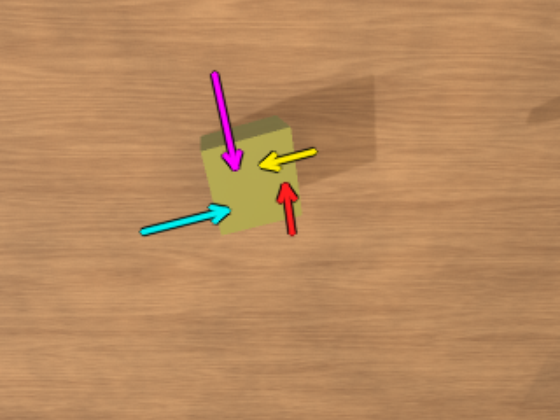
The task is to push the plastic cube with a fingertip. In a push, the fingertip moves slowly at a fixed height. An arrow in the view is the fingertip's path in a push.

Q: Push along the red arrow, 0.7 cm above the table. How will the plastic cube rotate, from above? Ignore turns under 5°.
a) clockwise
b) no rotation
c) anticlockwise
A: c
